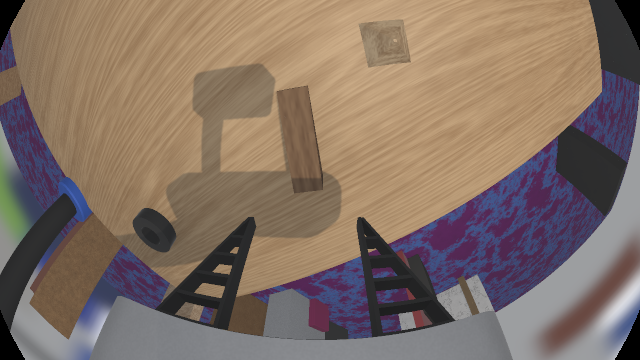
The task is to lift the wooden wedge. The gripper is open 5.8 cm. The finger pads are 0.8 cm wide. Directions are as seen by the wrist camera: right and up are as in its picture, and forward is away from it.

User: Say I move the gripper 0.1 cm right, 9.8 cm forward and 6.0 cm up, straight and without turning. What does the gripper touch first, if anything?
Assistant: The table

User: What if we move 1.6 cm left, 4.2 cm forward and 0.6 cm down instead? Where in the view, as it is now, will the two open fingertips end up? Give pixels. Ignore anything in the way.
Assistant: [252, 218] and [326, 219]

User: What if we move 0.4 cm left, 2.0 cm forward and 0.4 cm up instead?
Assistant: [257, 209] and [345, 210]
